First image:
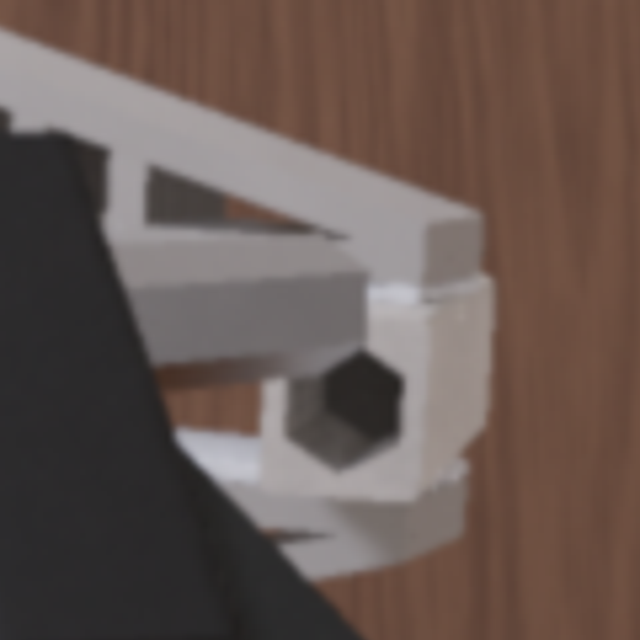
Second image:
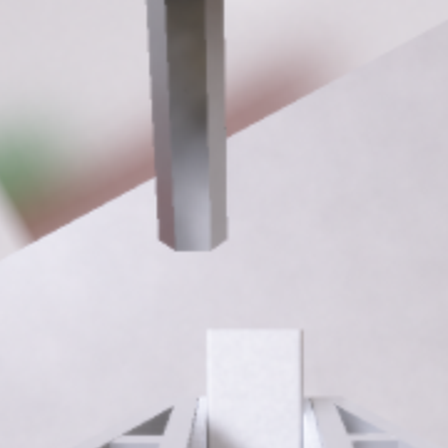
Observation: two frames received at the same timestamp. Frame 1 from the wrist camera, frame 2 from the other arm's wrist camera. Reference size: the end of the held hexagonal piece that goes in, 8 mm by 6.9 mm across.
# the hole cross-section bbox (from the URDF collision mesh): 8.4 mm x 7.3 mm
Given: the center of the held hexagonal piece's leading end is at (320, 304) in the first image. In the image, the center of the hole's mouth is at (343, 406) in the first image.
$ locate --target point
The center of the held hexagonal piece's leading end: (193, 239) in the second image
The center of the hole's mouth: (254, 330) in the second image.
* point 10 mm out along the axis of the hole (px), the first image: (313, 428)
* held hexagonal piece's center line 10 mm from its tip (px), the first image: (204, 314)
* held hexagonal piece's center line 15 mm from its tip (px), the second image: (188, 110)
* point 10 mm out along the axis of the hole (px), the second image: (254, 245)
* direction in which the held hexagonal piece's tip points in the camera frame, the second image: [-0.04, 0.86, 0.51]
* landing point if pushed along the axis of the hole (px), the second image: (193, 330)
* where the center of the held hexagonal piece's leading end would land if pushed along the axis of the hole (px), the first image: (352, 288)
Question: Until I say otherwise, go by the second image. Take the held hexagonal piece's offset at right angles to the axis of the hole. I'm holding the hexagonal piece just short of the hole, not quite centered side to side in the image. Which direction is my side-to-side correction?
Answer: Rightward.
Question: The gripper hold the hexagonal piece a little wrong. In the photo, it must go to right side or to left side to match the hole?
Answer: Right side
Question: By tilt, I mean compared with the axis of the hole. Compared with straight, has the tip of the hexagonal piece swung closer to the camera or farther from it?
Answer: farther
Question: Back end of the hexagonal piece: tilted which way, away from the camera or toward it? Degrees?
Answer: Toward the camera, 28°
